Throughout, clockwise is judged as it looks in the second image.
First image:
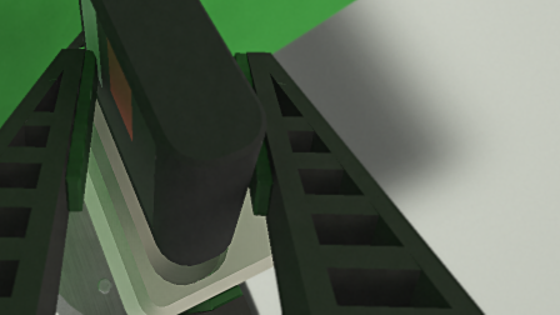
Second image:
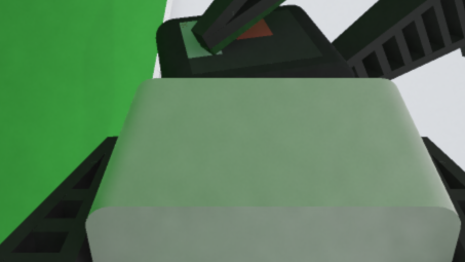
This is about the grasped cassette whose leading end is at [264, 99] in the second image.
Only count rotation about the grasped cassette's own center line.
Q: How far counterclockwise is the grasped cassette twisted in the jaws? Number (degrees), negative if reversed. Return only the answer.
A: -23
